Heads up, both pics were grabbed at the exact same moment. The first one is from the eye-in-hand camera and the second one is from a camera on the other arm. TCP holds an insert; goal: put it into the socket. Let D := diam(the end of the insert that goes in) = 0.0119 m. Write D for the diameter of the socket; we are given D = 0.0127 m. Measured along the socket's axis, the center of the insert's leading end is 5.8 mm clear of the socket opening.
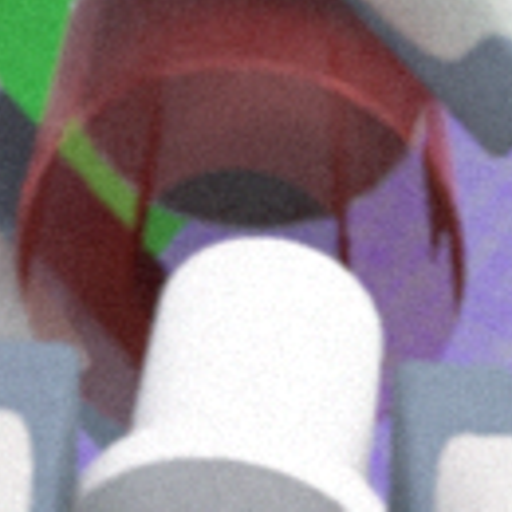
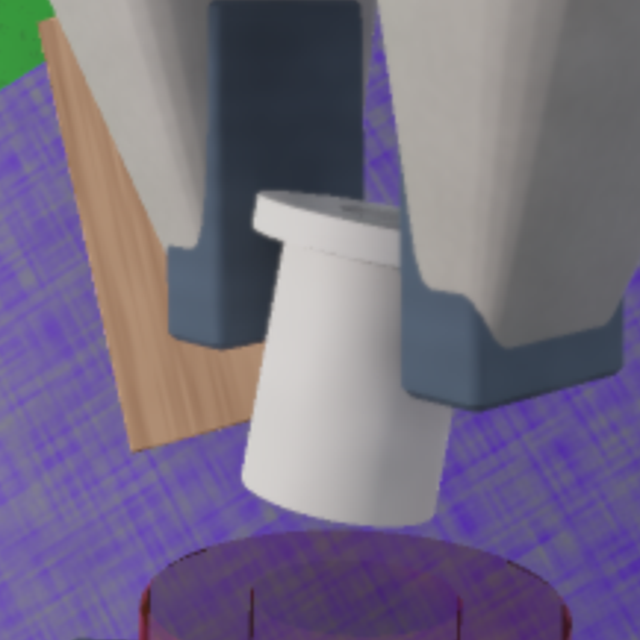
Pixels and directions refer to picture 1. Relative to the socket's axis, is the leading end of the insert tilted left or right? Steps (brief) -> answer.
Leading end at (268, 332)
10 mm back along its center line: (245, 474)
If it were straight, that would be at (264, 457)
The difference has a component of 18.2 px left
At about 20.54 px/mm, that's 18.2 / 20.54 = 0.9 mm
Its back end leans asin(0.9 / 10) = 5° that way, so its leading end points right
Answer: Right
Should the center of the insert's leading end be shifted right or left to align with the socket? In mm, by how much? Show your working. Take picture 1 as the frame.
Leading end at (268, 332), socket at (238, 268)
Gap along the axis ≈ 5.8 mm
Pushed straight in, it lands at (270, 269)
Its miss has a component of 32.6 px right
Scale that way ≈ 17.75 px/mm
Offset = 32.6 / 17.75 = 1.8 mm
Answer: 1.8 mm left
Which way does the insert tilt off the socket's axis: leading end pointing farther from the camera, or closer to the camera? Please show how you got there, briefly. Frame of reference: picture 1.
If it were straight, the insert would be seen about 35° from end-on
It's seen about 41° from end-on
Its back end leans 41 - 35 = 6° farther from the camera, so its leading end points closer to the camera
Answer: Closer
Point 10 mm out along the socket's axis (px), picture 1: (231, 380)
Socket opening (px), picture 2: (356, 595)
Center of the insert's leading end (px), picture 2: (338, 492)
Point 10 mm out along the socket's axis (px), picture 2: (361, 429)
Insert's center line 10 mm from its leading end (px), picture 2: (367, 331)
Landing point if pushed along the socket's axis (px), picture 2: (334, 587)
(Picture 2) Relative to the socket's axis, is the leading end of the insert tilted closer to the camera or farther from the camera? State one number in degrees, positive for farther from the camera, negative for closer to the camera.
-1
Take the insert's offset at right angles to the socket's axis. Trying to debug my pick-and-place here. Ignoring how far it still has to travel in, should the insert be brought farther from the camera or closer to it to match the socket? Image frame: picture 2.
Closer
